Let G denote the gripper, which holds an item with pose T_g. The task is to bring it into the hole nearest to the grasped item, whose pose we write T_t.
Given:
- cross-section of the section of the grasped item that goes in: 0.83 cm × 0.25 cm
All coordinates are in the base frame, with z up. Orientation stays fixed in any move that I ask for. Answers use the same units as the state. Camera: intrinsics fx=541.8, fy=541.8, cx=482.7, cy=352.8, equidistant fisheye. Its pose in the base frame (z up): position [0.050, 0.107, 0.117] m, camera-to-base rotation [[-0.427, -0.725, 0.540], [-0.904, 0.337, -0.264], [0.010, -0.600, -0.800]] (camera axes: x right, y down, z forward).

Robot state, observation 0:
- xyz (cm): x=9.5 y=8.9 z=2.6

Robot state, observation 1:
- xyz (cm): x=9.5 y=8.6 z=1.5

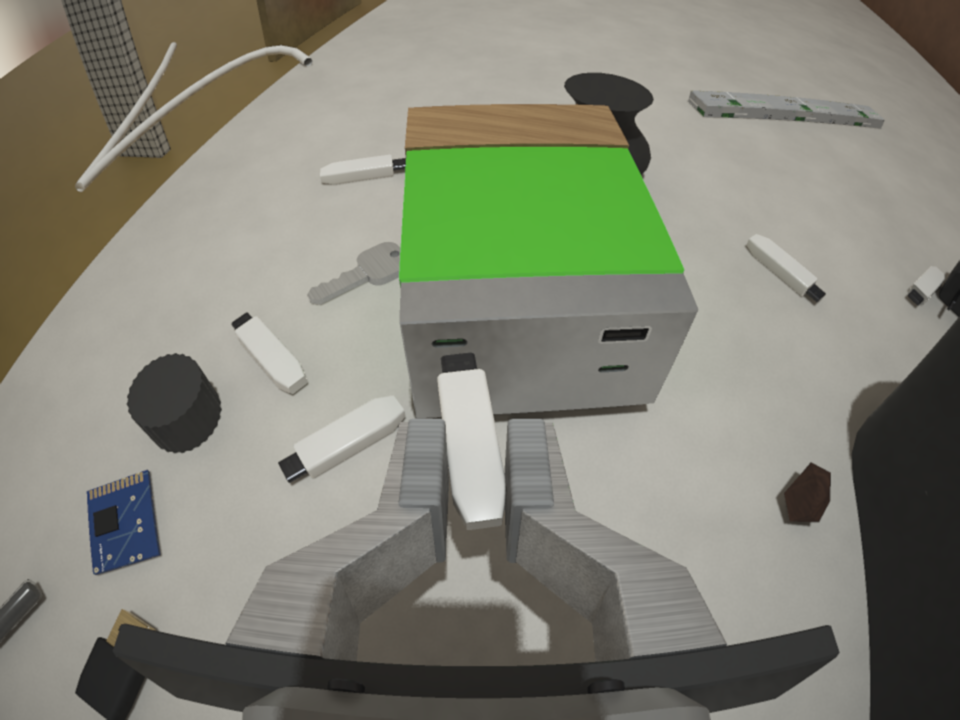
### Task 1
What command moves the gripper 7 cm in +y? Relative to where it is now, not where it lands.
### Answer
x=0.0 y=7.0 z=0.0
